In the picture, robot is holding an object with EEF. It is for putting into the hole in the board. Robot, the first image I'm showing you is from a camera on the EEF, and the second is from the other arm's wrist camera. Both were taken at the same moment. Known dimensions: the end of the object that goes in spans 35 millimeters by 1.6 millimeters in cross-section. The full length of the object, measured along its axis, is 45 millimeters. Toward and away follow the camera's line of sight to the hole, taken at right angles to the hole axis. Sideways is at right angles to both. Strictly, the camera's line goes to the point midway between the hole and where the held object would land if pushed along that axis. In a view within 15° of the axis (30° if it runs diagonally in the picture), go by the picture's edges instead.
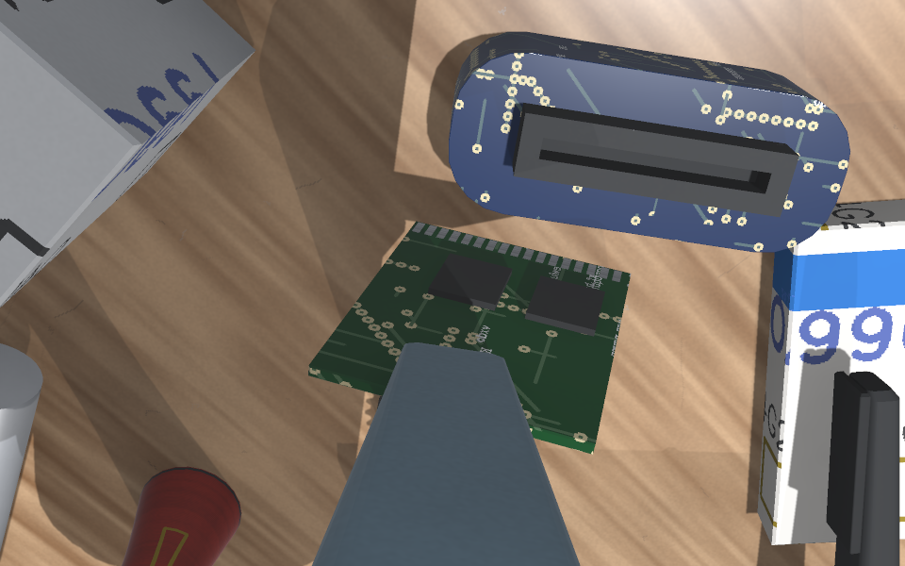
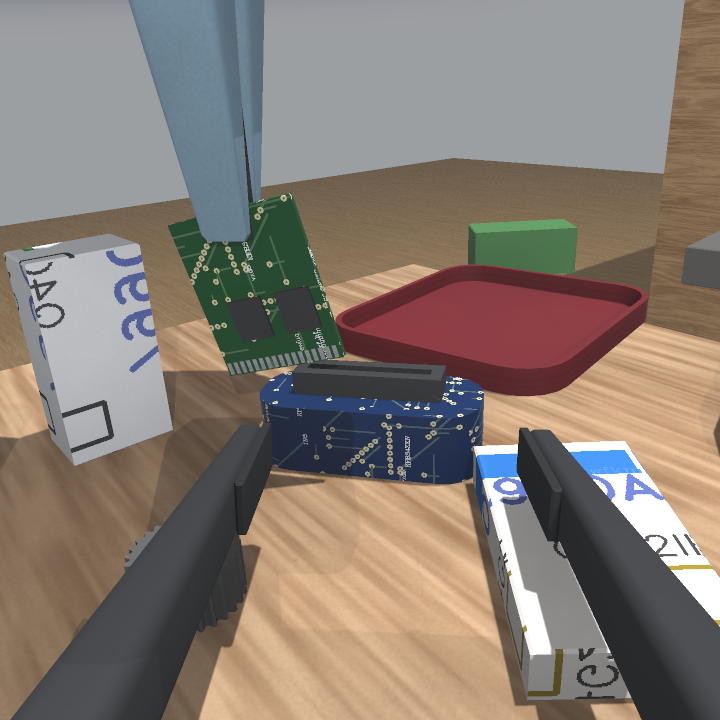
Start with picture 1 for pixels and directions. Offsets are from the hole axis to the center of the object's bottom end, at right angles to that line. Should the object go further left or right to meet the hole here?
right
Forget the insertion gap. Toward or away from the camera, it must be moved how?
Toward the camera
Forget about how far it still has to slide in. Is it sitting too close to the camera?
No
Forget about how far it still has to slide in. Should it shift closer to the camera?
Yes
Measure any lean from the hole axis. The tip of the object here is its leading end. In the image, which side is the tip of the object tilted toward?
Right
